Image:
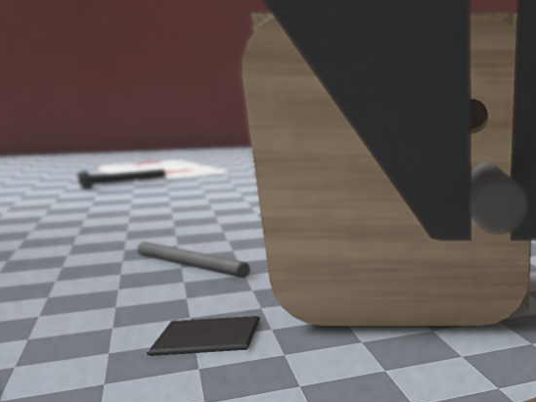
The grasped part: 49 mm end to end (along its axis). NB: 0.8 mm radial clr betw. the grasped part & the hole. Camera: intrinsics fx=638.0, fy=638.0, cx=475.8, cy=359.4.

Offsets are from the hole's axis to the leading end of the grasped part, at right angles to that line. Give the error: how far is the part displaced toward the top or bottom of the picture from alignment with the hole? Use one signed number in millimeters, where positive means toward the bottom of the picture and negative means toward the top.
+7.6 mm
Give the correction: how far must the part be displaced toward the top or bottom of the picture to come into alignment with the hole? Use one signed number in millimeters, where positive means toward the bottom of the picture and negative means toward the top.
-7.6 mm
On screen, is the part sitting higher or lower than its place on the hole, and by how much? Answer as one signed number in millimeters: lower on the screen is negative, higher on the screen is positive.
-7.6 mm
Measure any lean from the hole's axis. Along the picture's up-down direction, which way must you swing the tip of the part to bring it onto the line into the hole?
Upward
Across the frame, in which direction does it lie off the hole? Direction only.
right
